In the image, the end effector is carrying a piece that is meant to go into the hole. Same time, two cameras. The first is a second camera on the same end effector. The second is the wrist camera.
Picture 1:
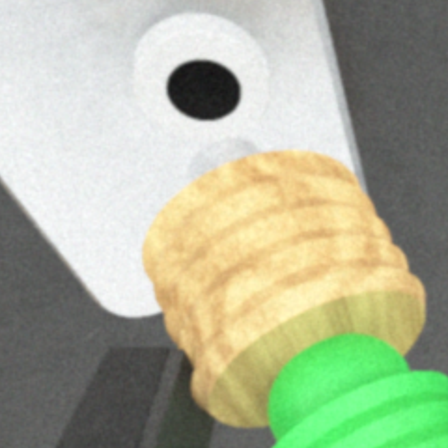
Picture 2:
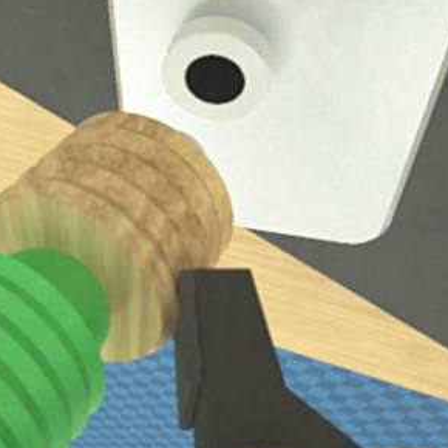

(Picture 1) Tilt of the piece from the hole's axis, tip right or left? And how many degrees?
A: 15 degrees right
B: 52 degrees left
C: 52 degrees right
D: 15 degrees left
D
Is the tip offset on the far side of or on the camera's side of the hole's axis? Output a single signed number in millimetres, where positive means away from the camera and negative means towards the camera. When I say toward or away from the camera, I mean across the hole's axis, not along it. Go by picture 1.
-1.4
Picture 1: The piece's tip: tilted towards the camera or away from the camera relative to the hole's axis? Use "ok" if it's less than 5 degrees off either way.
towards
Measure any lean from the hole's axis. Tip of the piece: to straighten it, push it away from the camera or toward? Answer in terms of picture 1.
Away
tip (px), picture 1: (226, 167)
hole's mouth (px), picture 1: (204, 91)
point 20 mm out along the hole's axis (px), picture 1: (209, 162)
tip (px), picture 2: (178, 157)
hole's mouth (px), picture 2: (214, 80)
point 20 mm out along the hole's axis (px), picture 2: (195, 145)
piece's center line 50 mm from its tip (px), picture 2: (14, 347)
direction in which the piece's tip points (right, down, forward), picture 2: [0.49, -0.55, 0.68]
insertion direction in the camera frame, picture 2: [0.26, -0.74, 0.62]
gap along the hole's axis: 22.9 mm
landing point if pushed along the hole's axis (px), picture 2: (201, 81)
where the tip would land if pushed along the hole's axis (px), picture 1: (218, 84)
